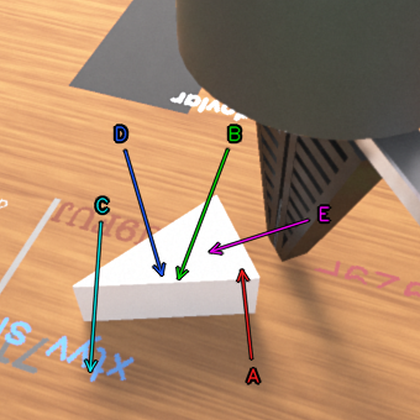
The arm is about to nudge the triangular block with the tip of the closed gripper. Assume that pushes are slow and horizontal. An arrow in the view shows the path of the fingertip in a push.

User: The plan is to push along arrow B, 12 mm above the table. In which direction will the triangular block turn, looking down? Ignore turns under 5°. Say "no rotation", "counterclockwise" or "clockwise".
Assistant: clockwise
